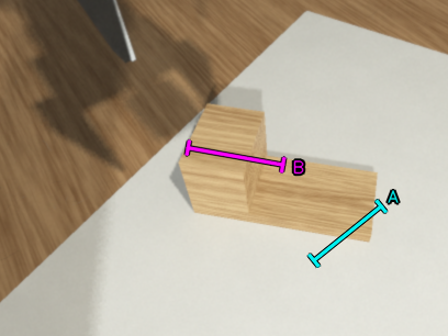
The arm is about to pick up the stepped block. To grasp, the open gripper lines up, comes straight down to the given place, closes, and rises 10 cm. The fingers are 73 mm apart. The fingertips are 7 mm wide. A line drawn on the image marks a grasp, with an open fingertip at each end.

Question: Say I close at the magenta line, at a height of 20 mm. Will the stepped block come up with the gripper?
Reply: Yes
